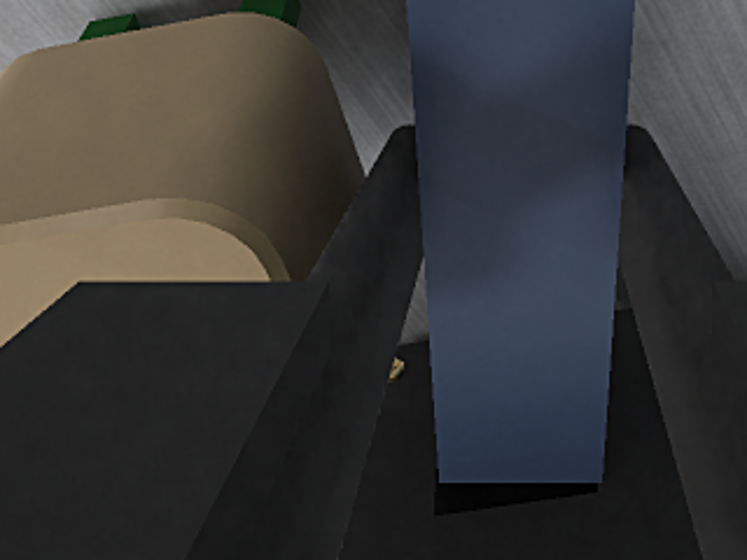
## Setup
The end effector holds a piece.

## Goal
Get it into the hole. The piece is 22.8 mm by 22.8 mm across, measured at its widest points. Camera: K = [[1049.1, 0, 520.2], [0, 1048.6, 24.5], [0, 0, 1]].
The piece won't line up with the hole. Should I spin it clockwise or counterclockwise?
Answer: Spin it 2° counterclockwise.

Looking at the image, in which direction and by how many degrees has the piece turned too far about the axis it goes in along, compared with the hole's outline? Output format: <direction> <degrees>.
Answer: clockwise 2

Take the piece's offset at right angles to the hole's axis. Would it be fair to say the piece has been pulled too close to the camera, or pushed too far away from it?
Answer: pushed

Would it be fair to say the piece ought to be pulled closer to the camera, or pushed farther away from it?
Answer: pulled

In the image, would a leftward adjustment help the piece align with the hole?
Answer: Yes

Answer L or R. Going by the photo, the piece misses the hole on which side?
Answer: R

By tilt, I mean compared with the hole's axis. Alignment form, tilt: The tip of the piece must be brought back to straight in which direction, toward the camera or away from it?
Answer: The tip must be brought back 3° toward the camera.

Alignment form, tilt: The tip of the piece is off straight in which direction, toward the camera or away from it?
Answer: The tip is off straight by 3° away from the camera.

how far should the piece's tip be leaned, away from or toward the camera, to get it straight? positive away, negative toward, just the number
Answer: -3°

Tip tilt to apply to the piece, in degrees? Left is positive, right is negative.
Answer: -11°
